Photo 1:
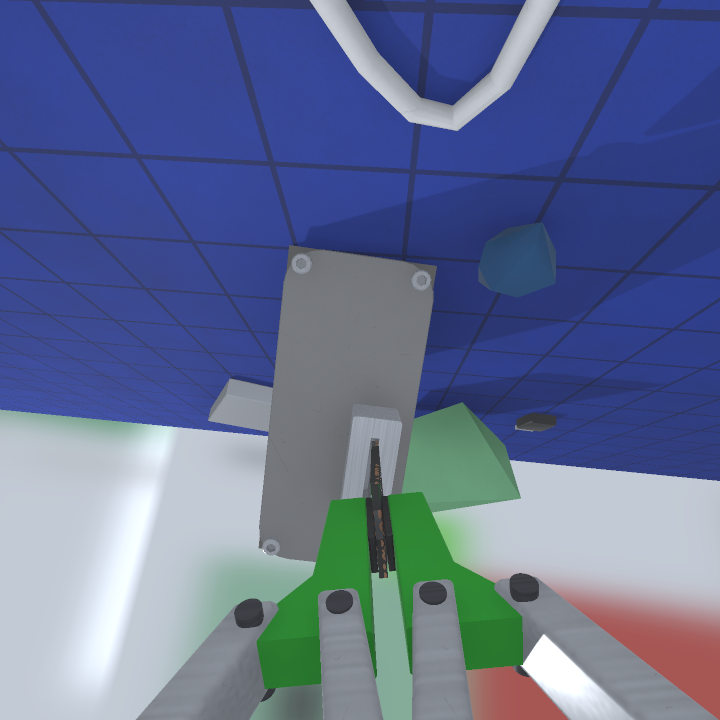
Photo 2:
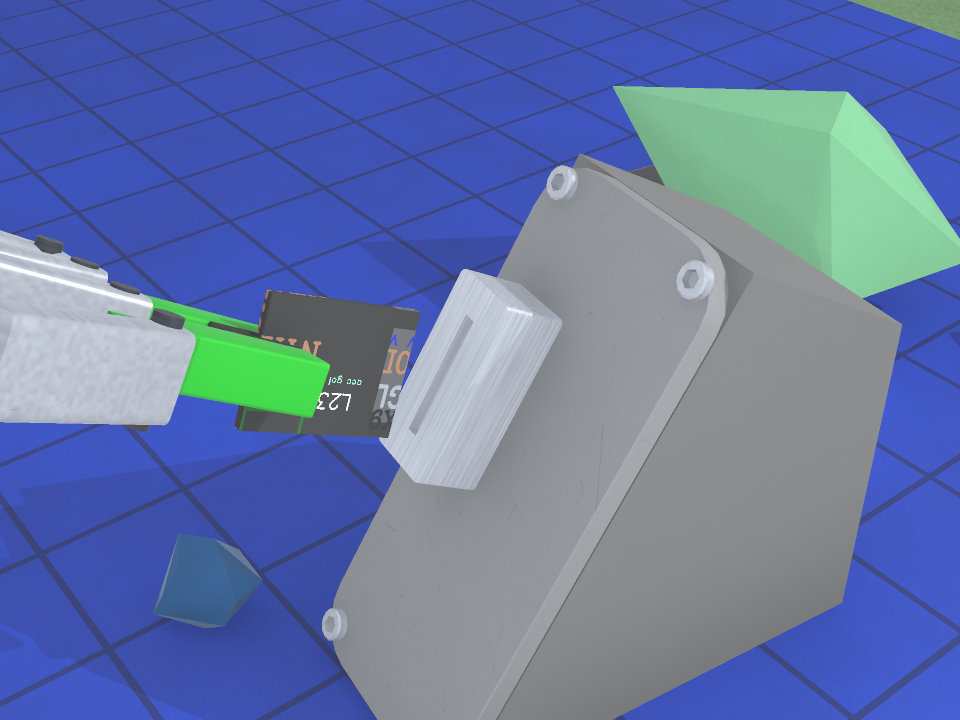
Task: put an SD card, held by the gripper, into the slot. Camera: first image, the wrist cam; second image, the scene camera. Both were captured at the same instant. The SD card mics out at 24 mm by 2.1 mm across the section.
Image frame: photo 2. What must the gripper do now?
Tilt the SD card's back end 5° up in the image, pivoting on its leading end. Twist it 13° clockwise, as seen from its back end. Move the SD card 1 mm up in the image and 3 mm toward the camera. Then slide it straight in.
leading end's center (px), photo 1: (378, 477)
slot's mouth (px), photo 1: (369, 473)
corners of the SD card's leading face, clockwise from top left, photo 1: (371, 441), (378, 440), (385, 514), (378, 514)
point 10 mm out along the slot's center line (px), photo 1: (371, 488)
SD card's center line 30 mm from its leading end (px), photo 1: (379, 527)
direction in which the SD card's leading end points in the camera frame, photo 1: [0.03, -0.12, 0.99]
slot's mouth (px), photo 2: (440, 375)
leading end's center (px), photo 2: (401, 374)
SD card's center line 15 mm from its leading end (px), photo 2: (335, 367)
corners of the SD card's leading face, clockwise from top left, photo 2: (414, 309), (421, 312), (388, 438), (382, 434)
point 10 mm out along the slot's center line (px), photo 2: (398, 367)
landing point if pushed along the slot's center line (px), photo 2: (430, 379)
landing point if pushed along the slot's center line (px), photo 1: (377, 468)
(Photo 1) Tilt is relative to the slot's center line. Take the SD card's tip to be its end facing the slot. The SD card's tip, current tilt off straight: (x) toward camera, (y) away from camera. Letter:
y
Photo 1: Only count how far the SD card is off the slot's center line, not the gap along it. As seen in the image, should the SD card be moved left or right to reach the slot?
Left
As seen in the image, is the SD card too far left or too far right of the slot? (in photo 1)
Too far right
